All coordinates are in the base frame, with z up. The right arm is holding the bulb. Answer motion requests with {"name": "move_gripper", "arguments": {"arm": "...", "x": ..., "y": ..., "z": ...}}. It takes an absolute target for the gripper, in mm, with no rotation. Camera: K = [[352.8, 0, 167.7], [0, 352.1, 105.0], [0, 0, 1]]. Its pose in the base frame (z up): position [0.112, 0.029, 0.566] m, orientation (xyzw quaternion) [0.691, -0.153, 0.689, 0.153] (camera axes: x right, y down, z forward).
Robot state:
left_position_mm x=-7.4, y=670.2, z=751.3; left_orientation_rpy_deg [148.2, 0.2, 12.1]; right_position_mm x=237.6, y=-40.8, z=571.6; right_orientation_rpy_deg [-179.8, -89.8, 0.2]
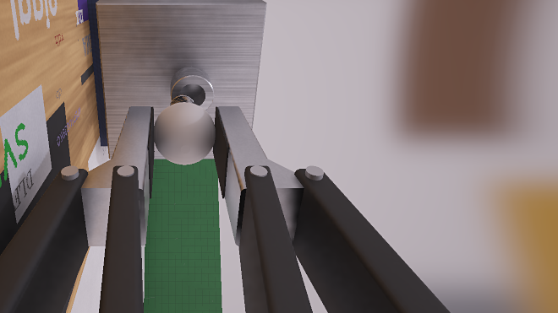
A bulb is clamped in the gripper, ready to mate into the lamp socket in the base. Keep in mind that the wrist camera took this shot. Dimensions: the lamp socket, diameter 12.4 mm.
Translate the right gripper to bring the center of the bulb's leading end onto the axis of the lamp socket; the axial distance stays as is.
{"name": "move_gripper", "arguments": {"arm": "right", "x": 237.6, "y": -36.4, "z": 576.3}}

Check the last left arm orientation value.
[148.2, 0.2, 12.1]
